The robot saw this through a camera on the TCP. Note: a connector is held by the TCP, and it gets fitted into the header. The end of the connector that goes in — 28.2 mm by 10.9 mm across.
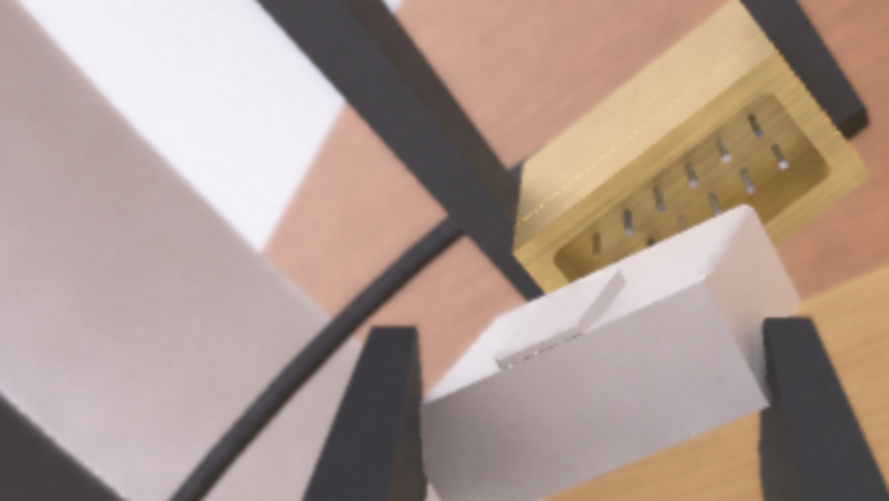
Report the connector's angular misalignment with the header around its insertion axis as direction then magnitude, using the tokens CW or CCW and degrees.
CW 10
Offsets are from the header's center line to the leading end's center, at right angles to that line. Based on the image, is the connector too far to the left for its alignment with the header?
Yes
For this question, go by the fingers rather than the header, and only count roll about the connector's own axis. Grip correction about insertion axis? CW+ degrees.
+28°
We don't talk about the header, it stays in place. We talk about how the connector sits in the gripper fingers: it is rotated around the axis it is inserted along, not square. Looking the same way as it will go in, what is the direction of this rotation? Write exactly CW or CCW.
CCW
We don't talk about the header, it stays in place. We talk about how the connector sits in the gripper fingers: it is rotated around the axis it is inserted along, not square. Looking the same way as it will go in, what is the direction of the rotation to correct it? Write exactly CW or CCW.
CW
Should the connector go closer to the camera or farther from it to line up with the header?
Closer
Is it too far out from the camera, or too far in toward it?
Too far out from the camera, 3.5 mm.
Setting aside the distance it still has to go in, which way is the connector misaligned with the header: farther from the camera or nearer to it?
Farther
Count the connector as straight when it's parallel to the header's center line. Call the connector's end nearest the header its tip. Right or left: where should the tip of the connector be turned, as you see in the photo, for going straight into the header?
left
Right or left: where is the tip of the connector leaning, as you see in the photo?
right
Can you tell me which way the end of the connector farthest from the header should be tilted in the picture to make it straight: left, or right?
Right
